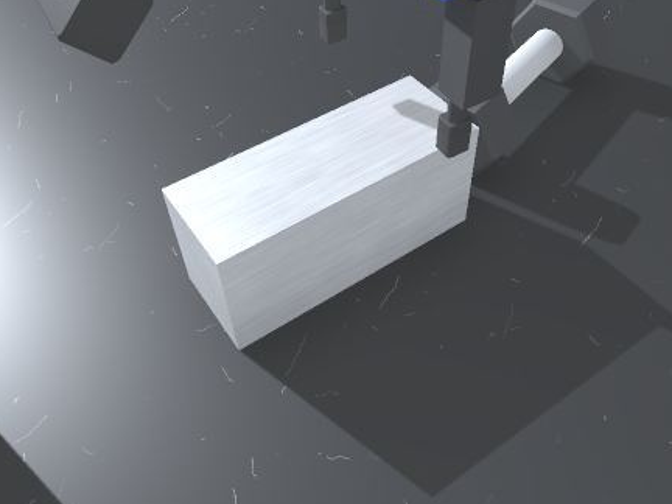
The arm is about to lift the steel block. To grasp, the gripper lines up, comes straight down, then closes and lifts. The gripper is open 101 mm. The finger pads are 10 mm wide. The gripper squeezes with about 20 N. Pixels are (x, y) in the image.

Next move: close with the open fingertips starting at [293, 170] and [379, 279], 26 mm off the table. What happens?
It slips out of the fingers as they lift.
